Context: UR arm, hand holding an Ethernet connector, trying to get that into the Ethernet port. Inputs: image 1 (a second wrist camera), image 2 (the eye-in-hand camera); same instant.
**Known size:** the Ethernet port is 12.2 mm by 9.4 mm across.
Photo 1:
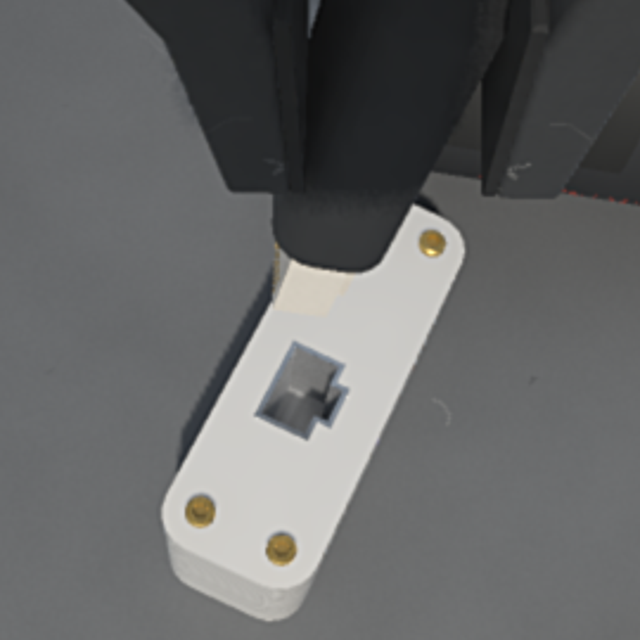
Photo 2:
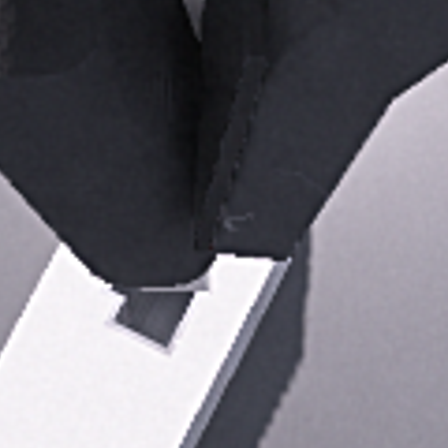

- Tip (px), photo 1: (300, 272)
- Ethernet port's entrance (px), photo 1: (300, 389)
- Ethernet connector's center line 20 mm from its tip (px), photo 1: (341, 172)
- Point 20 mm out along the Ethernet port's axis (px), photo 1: (312, 328)
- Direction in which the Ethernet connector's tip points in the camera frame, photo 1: [-0.27, 0.32, 0.91]
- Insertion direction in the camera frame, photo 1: [-0.13, 0.30, 0.94]
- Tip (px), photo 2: (179, 234)
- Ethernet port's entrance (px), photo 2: (163, 290)
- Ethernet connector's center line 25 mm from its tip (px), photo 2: (130, 147)
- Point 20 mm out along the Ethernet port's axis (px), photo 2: (158, 240)
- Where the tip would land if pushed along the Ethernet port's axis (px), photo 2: (182, 310)
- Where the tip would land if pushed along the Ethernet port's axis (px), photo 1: (284, 374)
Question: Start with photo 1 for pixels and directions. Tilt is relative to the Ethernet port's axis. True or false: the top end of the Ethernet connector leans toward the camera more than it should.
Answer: False
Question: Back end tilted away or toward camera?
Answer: away
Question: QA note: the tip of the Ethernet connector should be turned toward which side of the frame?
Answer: Right
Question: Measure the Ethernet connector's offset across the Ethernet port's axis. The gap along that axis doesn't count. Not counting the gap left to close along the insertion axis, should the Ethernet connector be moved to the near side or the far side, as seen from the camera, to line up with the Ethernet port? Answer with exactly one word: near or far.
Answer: near
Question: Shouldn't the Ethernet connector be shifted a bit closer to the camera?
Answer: Yes
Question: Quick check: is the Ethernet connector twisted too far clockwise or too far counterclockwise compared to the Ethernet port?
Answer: counterclockwise
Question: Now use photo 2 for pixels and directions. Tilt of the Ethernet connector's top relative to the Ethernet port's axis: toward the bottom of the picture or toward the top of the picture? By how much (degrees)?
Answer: 1.3 degrees down
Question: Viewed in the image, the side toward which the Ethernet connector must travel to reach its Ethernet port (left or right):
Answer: Left
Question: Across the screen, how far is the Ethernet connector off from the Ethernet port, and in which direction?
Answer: 2.2 mm to the right
